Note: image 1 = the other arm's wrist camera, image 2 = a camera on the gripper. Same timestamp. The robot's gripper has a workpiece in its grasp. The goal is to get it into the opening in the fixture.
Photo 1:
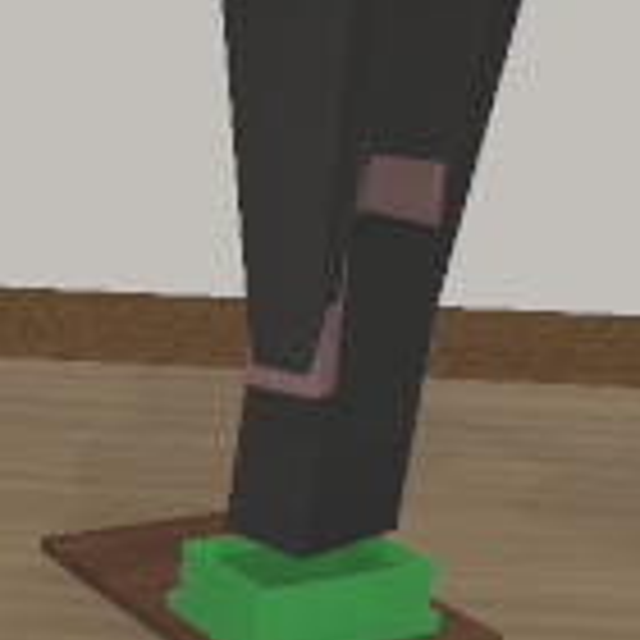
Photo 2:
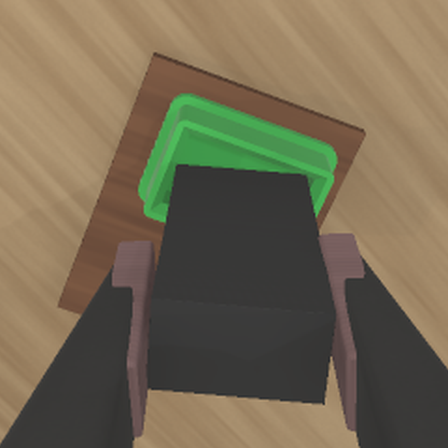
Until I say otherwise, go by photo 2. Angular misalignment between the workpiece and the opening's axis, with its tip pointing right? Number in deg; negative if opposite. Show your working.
Tip at (238, 203)
50 mm back along its center line: (239, 340)
If it were straight, that would be at (247, 352)
The difference has a component of 7.3 px left
At about 6.39 px/mm, that's 7.3 / 6.39 = 1.1 mm
Its tail end leans asin(1.1 / 50) = 1° that way, so its tip points right
So: 1
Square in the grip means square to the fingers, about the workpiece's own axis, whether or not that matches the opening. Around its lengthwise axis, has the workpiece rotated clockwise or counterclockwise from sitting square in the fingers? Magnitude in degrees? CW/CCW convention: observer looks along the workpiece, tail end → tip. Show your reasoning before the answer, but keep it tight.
Across its tip, its midline runs from (174, 197) to (302, 208)
Square in the fingers, that would run from (174, 205) to (303, 201)
So it's rolled about 7° clockwise
So: Clockwise, 7°
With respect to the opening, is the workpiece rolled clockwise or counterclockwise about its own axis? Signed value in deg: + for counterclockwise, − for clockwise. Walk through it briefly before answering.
Across its tip, its midline runs from (174, 197) to (302, 208)
Matched to the opening, that would run from (178, 180) to (297, 225)
So it's rolled about 17° counterclockwise
So: 17
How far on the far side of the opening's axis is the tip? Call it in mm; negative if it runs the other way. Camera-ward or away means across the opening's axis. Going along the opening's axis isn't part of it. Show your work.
Photo 2: tip at (238, 203), opening at (238, 194)
Photo 1: tip at (311, 529), opening at (308, 553)
Let g be the gap along the axis, d the offset away from photo 2's camera, and s the offset to the right in photo 2
s ≈ 0.0 mm
In photo 2 it looks 1.8 mm out along the axis: 0.45 g + 0.89 d = 1.8
In photo 1 it looks 4.1 mm out along the axis: 0.94 g + 0.15 d - 0.31 s = 4.1
Solving: g = 4.4 mm, d = -0.2 mm
So: -0.2
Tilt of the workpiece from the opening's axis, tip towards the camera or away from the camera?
Away
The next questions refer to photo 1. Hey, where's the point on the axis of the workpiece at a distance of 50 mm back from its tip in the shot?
(358, 243)
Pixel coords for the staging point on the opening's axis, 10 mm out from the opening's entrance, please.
(313, 498)
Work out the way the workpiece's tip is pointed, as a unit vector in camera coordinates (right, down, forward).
[-0.08, 0.95, 0.32]
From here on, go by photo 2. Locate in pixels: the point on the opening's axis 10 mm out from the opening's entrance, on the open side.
(239, 216)
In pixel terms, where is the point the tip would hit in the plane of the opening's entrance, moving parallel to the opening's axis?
(237, 194)
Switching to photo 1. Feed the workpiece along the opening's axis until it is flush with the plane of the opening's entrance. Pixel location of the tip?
(309, 553)
